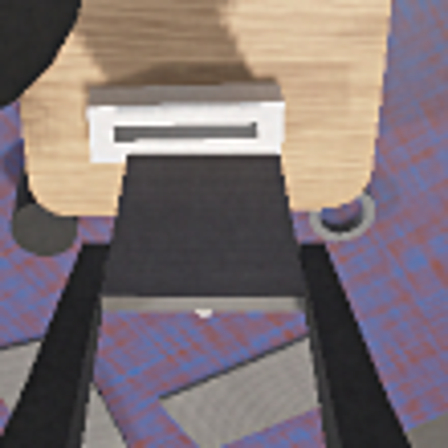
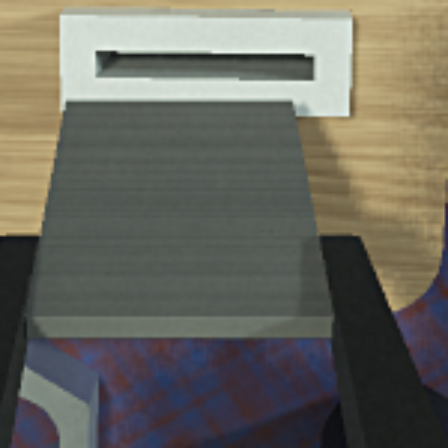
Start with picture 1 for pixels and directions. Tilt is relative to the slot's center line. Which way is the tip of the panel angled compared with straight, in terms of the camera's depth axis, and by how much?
Away from the camera, 11°
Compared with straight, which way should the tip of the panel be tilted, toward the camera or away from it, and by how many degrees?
Toward the camera, 11°
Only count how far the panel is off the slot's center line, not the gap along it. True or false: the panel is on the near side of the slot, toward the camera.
True
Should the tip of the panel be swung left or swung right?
It should be swung left.
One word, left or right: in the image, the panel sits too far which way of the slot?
right
